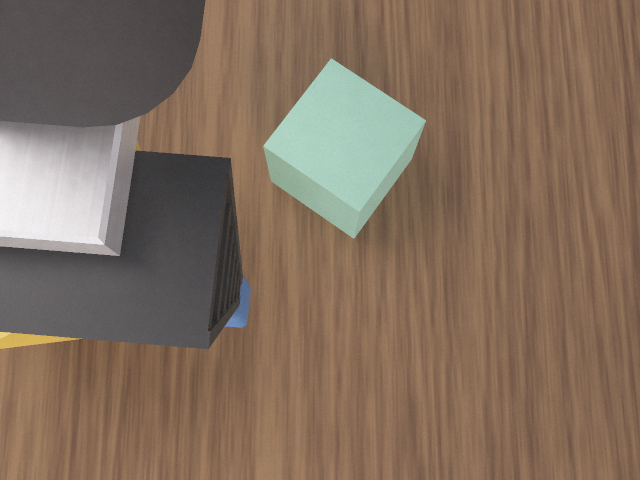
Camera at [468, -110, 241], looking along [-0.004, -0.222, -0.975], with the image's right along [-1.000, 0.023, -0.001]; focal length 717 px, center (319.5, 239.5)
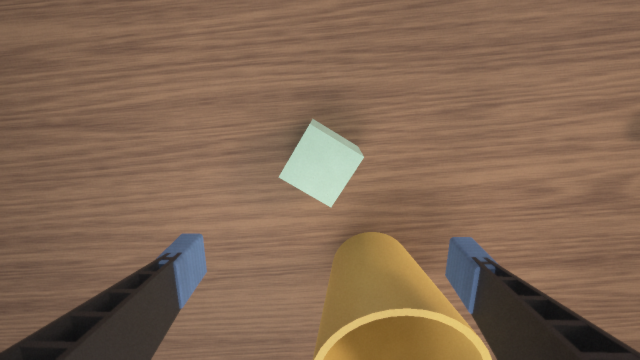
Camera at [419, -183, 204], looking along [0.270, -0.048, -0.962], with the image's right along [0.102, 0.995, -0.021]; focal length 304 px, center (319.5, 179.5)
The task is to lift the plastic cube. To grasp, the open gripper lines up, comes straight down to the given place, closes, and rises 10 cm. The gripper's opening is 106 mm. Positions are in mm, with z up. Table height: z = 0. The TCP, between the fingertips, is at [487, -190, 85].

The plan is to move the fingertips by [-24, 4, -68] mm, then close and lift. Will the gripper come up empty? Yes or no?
No

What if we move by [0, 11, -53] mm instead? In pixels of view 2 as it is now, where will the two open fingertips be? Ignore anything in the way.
[256, 207] and [432, 209]

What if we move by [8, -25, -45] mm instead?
[196, 230] and [375, 233]

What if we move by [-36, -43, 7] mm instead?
[72, 189] and [342, 192]
